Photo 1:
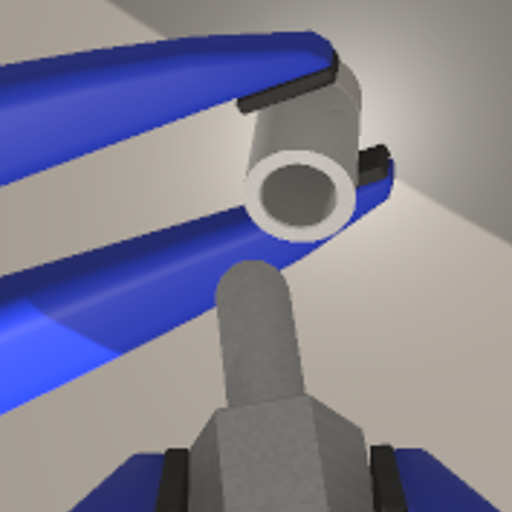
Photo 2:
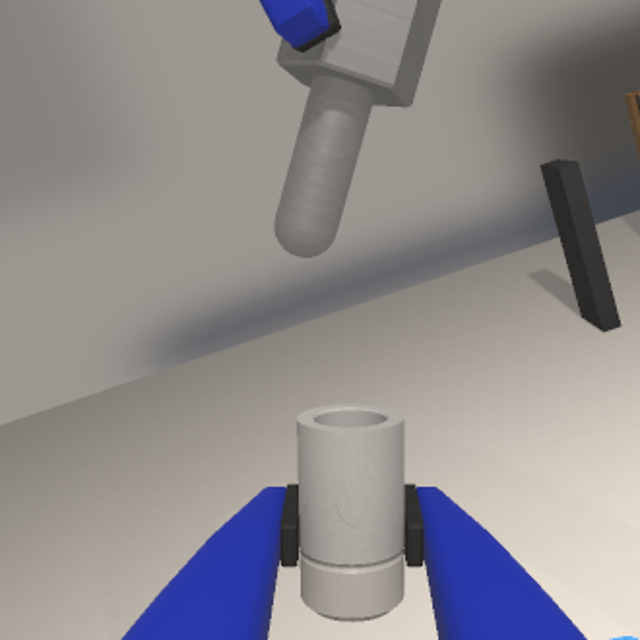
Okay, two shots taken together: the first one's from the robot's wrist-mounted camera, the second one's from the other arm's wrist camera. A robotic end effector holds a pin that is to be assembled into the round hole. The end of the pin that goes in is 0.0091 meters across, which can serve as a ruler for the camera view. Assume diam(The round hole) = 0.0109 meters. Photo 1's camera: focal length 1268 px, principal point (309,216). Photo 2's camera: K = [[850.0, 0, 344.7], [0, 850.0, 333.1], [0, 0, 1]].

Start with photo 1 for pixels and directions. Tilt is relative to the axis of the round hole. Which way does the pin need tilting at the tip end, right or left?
Right
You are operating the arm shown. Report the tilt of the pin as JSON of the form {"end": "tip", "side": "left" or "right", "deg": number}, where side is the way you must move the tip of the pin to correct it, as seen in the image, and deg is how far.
{"end": "tip", "side": "right", "deg": 13}
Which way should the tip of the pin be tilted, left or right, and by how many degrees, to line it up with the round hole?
Right, 13 degrees
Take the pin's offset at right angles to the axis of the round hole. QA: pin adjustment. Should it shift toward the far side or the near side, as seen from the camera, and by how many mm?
Far side, 5.3 mm
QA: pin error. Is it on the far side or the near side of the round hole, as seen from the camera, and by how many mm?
Near side, 5.3 mm
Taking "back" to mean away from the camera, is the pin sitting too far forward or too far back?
too far forward
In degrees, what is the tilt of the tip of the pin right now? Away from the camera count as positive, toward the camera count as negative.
-11°
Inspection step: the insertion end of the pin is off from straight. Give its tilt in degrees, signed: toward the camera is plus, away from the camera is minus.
11°
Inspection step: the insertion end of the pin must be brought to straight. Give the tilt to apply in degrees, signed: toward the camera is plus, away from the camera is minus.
-11°
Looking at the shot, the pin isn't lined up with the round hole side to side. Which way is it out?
Left
